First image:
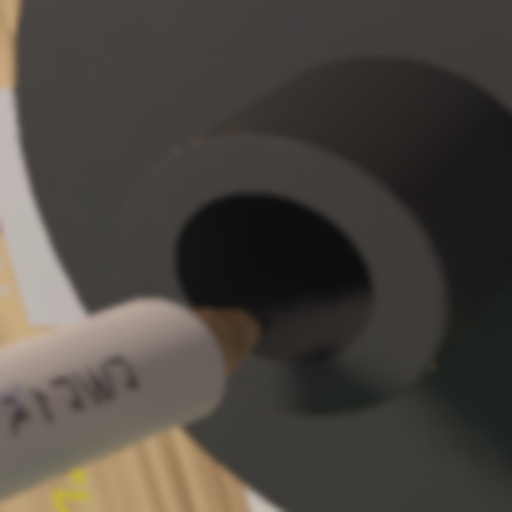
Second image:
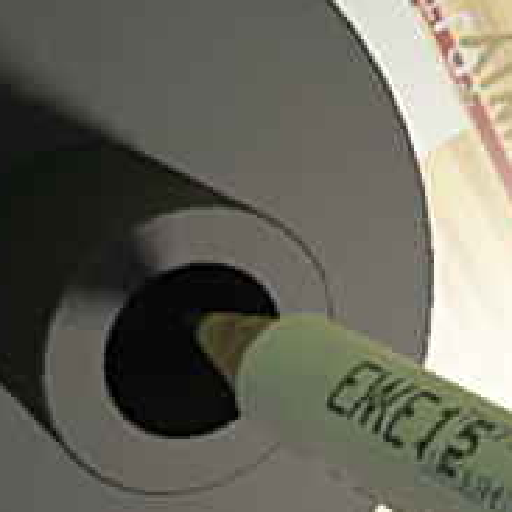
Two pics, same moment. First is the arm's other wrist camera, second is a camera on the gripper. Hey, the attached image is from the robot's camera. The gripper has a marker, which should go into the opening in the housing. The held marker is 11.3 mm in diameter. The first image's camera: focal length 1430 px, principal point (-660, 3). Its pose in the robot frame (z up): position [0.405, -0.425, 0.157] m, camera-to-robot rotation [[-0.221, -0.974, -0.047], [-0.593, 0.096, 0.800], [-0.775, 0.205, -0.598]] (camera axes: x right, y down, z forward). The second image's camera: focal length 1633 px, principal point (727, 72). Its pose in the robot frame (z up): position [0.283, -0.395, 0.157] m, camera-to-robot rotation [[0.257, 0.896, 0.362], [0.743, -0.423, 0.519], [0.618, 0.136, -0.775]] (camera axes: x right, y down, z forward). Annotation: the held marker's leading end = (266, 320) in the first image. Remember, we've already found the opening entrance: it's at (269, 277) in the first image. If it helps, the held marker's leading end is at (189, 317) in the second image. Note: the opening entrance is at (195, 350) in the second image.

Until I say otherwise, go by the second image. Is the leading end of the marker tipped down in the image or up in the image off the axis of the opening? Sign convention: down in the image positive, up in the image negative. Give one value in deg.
-4
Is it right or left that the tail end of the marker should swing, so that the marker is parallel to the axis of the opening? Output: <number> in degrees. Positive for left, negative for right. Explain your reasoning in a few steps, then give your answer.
Leading end at (189, 317)
30 mm back along its center line: (374, 418)
If it were straight, that would be at (322, 409)
The difference has a component of 54.8 px right
At about 11.54 px/mm, that's 54.8 / 11.54 = 4.7 mm
Its tail end leans asin(4.7 / 30) = 9° that way, so its leading end points left
Answer: 9
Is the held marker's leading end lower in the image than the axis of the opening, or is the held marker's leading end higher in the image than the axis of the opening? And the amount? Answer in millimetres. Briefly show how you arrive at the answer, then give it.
Leading end at (189, 317), opening at (195, 350)
Gap along the axis ≈ 1.4 mm
Pushed straight in, it lands at (184, 313)
Its miss has a component of 39.0 px up in the image
Scale that way ≈ 9.88 px/mm
Offset = 39.0 / 9.88 = 3.9 mm
Answer: higher, 3.9 mm
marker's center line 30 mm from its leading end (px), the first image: (83, 390)
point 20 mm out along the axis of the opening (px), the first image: (184, 347)
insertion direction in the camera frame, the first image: [0.77, -0.20, 0.60]
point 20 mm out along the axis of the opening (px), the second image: (278, 411)
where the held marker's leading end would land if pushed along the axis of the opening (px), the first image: (272, 315)
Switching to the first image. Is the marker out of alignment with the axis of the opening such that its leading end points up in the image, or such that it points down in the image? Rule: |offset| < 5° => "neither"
neither
